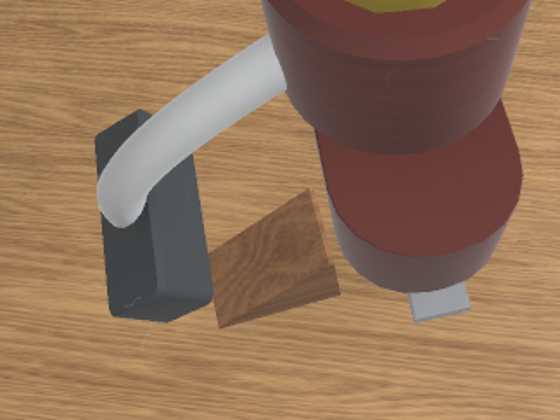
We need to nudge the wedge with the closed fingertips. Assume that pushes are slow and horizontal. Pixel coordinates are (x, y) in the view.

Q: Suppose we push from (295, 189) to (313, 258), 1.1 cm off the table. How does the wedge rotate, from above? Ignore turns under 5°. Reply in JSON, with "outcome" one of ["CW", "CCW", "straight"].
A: {"outcome": "CW"}
